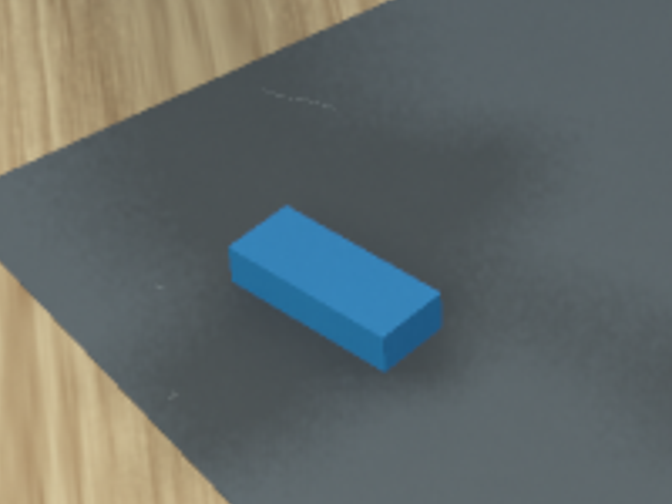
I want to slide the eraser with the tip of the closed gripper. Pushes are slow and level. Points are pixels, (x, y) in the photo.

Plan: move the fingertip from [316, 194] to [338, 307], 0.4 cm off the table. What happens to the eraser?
It slides, and turns counterclockwise by about 30° (seen from above).
